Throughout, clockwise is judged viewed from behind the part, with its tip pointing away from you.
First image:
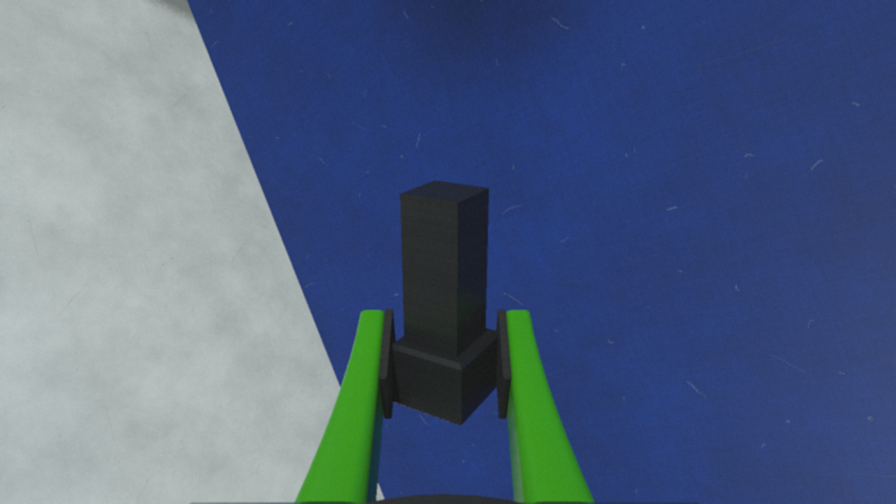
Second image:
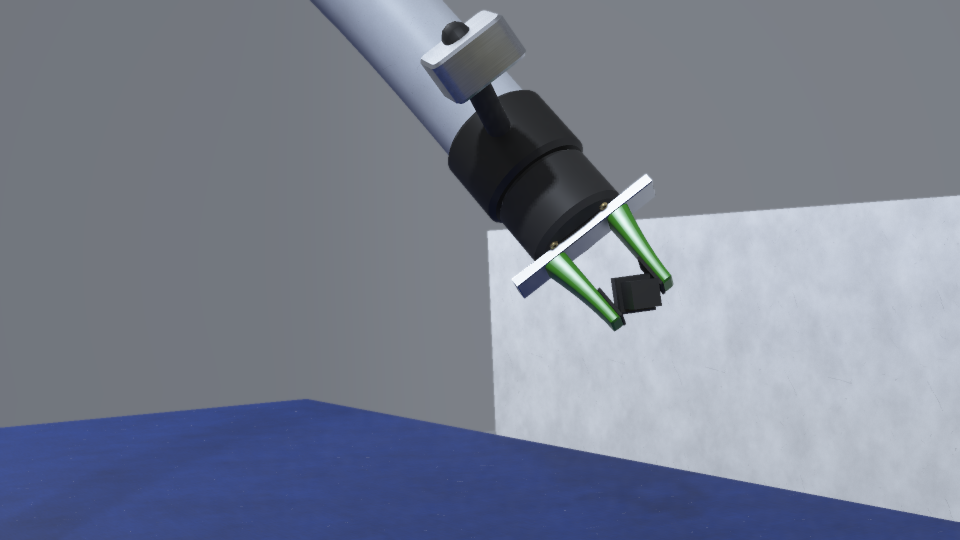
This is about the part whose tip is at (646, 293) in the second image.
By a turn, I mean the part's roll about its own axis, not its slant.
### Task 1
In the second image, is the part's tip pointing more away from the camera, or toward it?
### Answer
toward
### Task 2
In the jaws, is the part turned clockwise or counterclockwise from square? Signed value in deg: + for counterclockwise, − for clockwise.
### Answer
30.3
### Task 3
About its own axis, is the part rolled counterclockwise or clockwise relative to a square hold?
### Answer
counterclockwise
